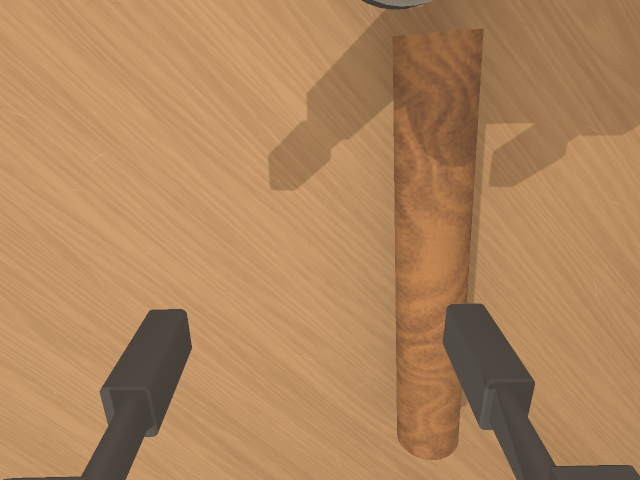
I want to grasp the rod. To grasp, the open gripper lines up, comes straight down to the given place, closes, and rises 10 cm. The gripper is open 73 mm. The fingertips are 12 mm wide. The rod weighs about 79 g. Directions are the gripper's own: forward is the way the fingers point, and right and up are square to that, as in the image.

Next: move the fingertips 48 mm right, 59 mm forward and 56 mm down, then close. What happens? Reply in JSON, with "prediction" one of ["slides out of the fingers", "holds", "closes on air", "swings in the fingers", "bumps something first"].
{"prediction": "holds"}

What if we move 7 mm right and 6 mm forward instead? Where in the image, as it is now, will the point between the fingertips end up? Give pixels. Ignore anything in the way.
(339, 316)

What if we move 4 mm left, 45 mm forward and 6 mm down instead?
(305, 274)

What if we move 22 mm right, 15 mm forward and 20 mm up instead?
(387, 240)

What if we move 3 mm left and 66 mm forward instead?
(309, 237)

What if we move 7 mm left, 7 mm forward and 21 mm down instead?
(296, 369)

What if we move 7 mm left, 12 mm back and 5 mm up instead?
(291, 337)

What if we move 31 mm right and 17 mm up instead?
(429, 273)
